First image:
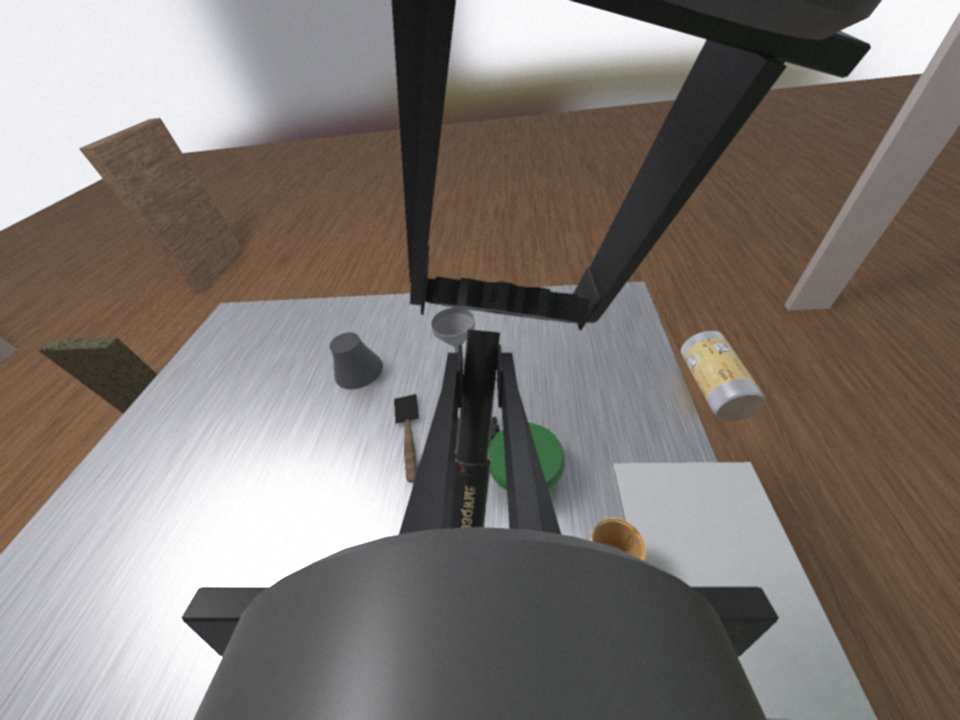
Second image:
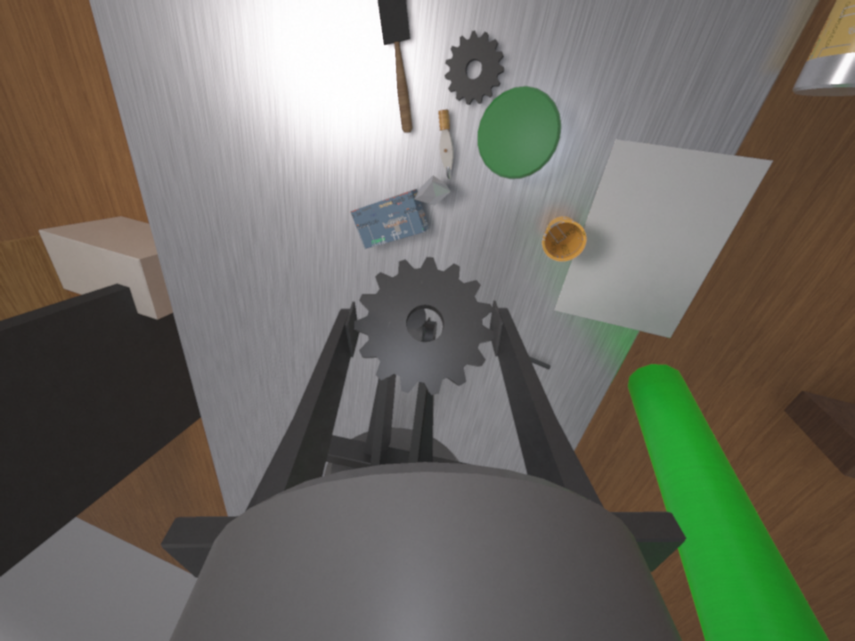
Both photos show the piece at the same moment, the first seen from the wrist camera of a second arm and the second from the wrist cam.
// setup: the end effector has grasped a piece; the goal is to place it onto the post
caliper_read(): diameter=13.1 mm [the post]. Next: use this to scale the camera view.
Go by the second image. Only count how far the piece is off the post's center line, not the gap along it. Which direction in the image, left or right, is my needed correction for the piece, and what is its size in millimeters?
Left, 6 mm
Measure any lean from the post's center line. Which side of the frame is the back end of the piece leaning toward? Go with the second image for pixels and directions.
Right
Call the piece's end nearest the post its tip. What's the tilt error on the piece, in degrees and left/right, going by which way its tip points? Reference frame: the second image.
2° left
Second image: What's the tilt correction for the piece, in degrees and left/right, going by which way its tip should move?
2° right
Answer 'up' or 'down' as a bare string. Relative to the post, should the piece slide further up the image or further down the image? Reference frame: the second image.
up
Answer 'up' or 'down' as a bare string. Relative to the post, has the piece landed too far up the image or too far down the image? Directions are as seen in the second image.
down
